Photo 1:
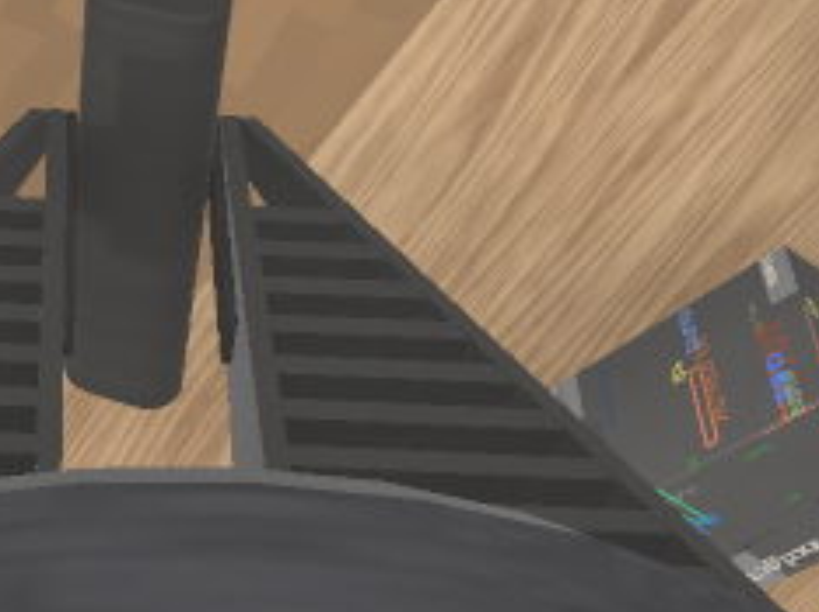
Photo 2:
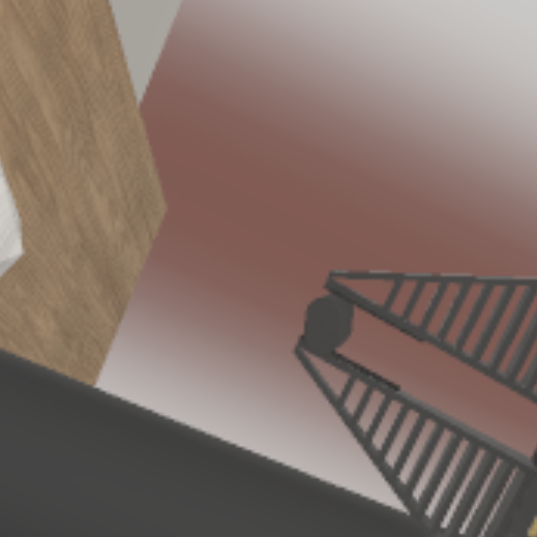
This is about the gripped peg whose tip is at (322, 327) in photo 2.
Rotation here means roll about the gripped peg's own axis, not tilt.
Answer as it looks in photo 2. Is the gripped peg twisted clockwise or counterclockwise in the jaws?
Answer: counterclockwise
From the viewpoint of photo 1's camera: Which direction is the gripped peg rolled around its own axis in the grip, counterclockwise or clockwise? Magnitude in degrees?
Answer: 19° clockwise
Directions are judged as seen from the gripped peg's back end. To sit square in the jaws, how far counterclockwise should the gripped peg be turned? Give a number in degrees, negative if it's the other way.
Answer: +19
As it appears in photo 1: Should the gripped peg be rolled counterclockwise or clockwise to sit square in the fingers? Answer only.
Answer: counterclockwise
